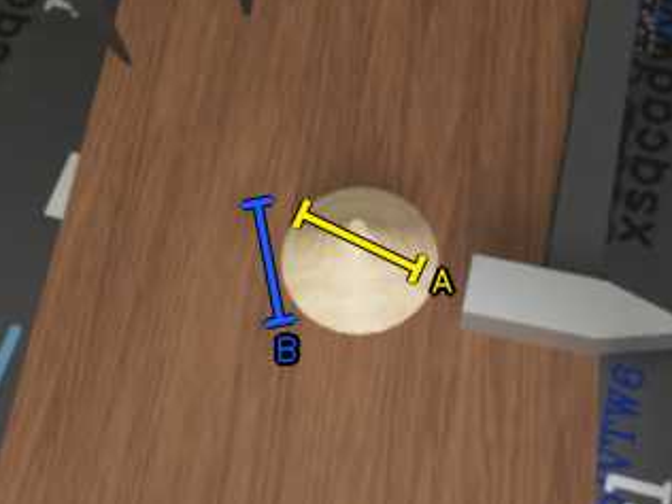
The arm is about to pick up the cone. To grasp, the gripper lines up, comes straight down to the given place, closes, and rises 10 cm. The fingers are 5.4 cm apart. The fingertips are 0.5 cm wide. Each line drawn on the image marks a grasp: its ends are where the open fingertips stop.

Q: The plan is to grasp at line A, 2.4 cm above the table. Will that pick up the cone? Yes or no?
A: No
